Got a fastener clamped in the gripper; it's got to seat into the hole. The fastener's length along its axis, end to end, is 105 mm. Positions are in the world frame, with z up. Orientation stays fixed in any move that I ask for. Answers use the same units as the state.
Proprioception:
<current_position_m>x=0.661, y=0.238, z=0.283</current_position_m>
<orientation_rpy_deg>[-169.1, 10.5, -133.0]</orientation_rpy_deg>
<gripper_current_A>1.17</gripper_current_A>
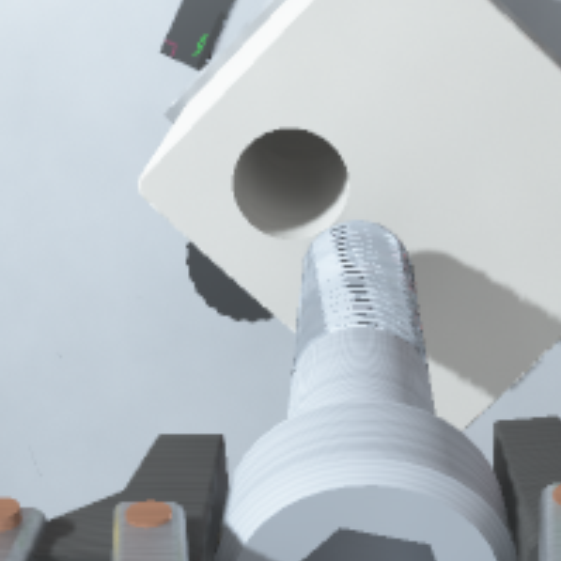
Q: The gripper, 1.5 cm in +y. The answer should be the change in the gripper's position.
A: x=0.000, y=0.015, z=0.000
